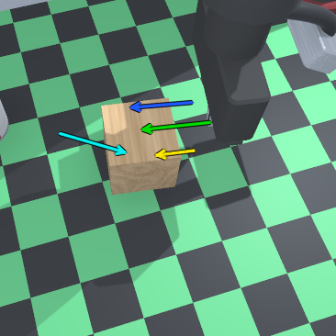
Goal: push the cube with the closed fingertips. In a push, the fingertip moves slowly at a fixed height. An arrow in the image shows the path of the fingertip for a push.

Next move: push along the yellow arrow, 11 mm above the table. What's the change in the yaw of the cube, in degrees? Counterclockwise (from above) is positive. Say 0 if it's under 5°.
0
